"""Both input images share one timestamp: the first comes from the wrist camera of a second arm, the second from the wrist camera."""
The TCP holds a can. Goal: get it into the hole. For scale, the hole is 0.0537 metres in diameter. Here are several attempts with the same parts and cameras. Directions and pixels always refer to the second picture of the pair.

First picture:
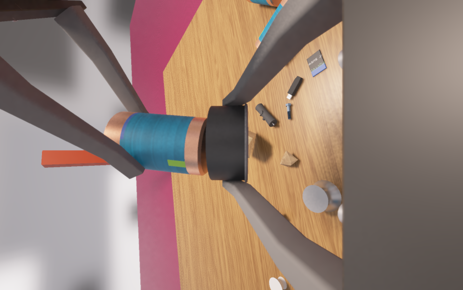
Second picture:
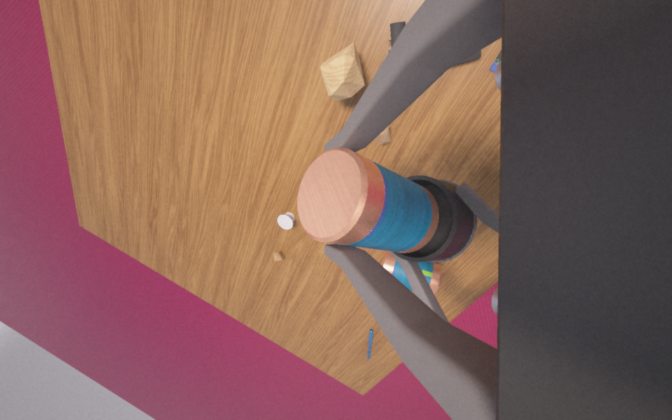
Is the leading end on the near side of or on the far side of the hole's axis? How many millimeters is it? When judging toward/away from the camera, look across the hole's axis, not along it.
3.7 mm to the far side

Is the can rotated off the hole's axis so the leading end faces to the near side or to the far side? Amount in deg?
2° to the far side

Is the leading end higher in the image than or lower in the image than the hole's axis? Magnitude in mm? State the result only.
0.5 mm lower
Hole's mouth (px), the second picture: [413, 218]
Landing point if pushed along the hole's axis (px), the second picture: [409, 218]
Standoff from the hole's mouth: 3.9 mm

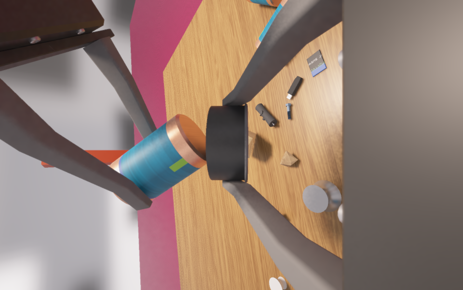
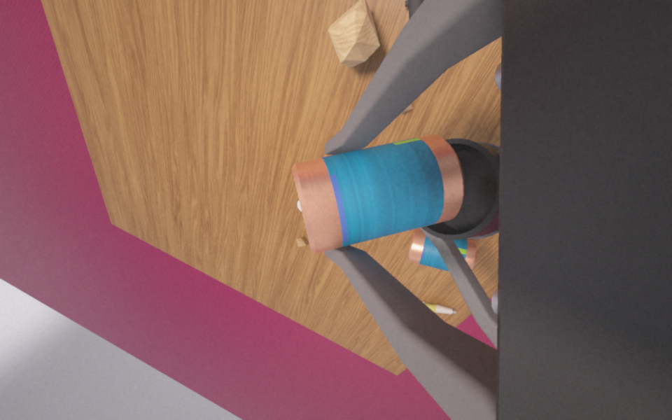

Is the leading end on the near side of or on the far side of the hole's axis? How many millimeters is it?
1.9 mm to the near side

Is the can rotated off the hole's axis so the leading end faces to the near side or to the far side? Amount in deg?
30° to the near side

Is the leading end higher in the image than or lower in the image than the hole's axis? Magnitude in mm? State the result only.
6.4 mm higher
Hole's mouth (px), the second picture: [448, 189]
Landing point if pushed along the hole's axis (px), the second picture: [452, 179]
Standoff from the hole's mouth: 13.7 mm

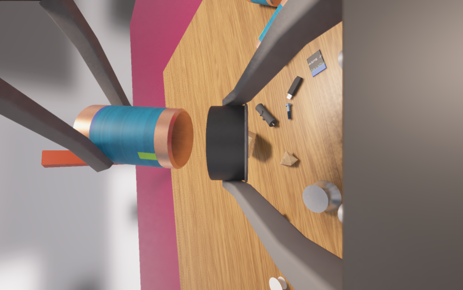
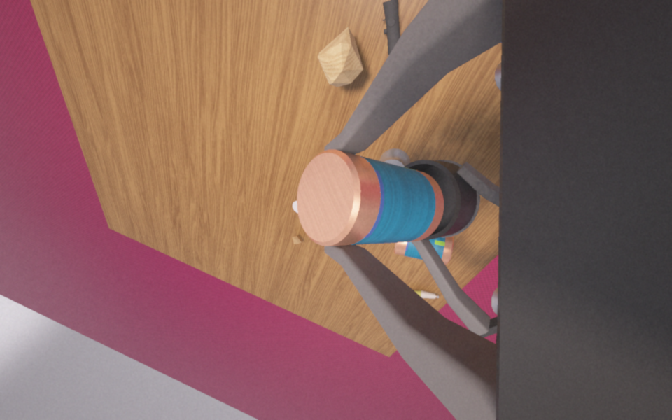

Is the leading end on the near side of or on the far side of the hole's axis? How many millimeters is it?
6.1 mm to the near side

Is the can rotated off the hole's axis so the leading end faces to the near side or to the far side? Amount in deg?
1° to the far side

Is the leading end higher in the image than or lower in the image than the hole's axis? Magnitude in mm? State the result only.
3.7 mm lower
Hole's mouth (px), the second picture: [420, 200]
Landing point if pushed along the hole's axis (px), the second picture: [428, 204]
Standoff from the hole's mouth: 21.9 mm
